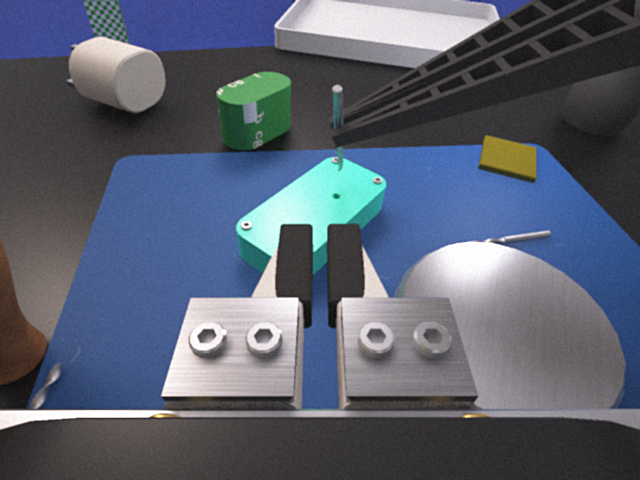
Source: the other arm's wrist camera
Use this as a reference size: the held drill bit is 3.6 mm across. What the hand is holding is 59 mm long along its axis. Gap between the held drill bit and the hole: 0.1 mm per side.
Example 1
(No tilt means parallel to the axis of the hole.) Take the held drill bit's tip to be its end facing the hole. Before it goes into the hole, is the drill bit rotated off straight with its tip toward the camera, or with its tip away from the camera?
It's rotated with its tip away from the camera.
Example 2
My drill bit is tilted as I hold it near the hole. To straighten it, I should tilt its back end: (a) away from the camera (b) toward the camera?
a
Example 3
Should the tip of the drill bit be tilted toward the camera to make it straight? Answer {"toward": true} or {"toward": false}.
{"toward": true}
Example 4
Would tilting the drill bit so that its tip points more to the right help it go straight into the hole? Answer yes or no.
no
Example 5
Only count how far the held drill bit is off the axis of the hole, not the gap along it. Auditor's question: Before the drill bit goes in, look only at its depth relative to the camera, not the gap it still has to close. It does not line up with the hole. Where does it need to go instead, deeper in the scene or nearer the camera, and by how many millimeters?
Nearer the camera, 12.6 mm
